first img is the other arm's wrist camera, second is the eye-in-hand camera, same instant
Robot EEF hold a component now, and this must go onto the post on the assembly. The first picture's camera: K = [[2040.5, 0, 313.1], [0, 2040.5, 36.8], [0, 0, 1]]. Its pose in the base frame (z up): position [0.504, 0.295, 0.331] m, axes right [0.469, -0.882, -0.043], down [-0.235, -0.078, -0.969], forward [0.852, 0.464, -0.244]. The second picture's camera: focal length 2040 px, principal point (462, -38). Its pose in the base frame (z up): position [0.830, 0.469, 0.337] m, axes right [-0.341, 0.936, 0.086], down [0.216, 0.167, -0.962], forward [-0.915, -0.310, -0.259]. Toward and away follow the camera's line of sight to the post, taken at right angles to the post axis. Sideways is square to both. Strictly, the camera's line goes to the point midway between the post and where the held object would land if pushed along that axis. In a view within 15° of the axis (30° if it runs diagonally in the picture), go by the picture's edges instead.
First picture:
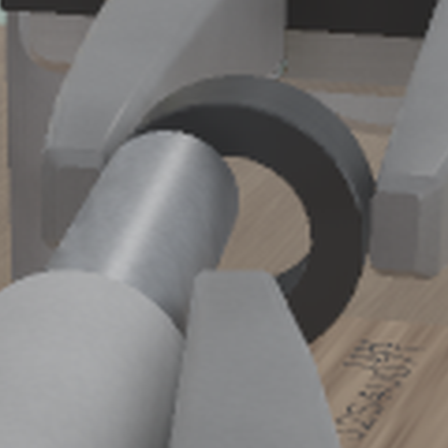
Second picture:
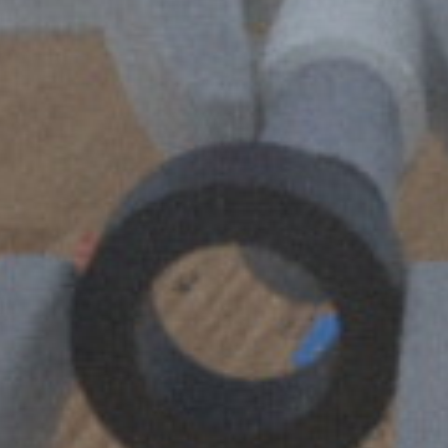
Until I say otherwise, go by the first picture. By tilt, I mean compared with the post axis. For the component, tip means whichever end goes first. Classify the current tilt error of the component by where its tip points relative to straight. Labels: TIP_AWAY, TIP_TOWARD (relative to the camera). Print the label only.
TIP_TOWARD

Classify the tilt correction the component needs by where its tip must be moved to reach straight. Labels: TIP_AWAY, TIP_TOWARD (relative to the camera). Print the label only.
TIP_AWAY

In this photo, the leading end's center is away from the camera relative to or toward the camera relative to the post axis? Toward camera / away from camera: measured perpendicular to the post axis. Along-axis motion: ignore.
away

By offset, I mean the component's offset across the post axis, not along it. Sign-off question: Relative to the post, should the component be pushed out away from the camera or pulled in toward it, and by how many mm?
In toward the camera, 2.5 mm
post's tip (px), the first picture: (170, 196)
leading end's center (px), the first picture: (227, 236)
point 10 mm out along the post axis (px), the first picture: (188, 159)
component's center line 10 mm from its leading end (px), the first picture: (244, 204)
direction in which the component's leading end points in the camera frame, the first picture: [-0.15, 0.25, -0.96]
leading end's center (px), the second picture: (250, 289)
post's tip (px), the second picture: (313, 229)
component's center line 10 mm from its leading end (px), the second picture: (238, 337)
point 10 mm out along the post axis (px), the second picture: (305, 265)
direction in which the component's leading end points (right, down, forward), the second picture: [0.01, -0.26, 0.97]
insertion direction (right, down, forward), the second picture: [-0.01, -0.18, 0.98]
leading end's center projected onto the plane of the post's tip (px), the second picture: (253, 281)
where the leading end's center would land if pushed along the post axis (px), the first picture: (223, 245)

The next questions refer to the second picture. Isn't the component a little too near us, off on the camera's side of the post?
No

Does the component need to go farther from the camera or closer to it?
Closer to the camera, by 6.1 mm.
